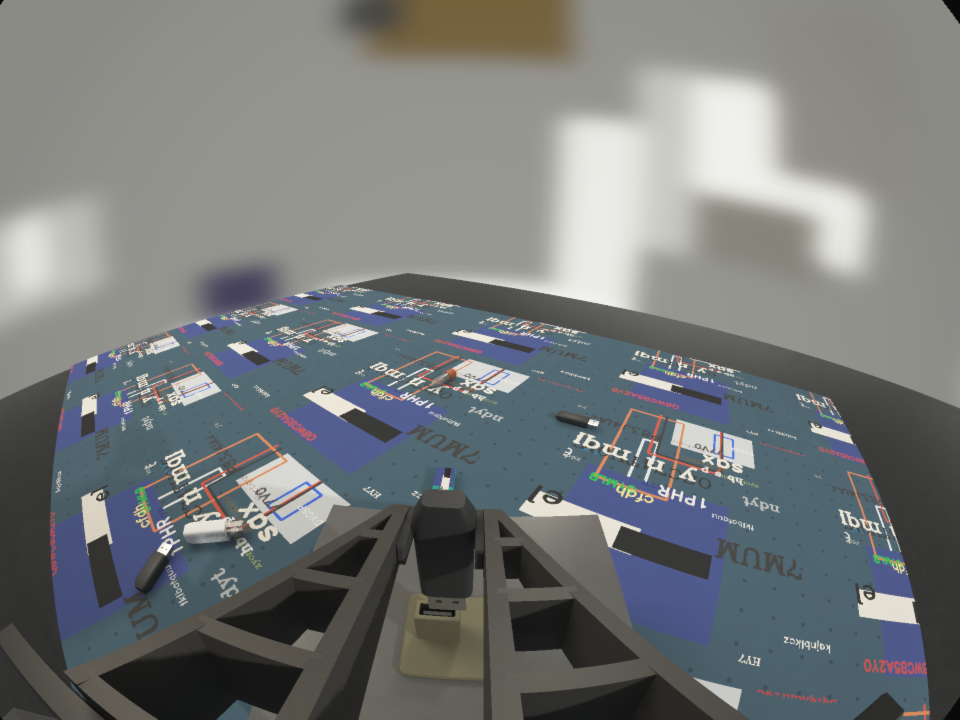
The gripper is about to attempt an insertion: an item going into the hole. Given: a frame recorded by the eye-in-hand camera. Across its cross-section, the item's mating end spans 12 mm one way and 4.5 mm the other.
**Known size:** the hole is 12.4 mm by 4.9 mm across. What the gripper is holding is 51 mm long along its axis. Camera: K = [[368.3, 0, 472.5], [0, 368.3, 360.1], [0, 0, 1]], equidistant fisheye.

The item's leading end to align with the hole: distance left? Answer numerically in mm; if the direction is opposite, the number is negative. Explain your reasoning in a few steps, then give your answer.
Tip at x=448, y=604, hole at x=437, y=610
Gap along the axis ≈ 8.2 mm
Pushed straight in, it lands at x=448, y=615
Its miss has a component of 10.8 px right
Scale that way ≈ 2.93 px/mm
Offset = 10.8 / 2.93 = 3.7 mm
=> 3.7
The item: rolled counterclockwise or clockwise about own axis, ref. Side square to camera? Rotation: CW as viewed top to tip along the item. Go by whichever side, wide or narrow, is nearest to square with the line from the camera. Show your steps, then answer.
Across its tip, its midline runs from x=429, y=603 to x=466, y=605
Square to the camera, that would run from x=429, y=604 to x=466, y=603
So it's rolled about 6° clockwise
=> clockwise
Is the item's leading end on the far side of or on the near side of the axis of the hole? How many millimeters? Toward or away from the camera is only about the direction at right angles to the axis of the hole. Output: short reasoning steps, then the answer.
Tip at x=448, y=604, hole at x=437, y=610
Gap along the axis ≈ 8.2 mm
Pushed straight in, it lands at x=448, y=615
Its miss has a component of 5.8 px to the near side
Scale that way ≈ 2.4 px/mm
Offset = 5.8 / 2.4 = 2.4 mm
=> 2.4 mm to the near side
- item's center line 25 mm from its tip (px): x=446, y=562
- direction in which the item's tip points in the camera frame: [-0.02, 0.92, 0.38]
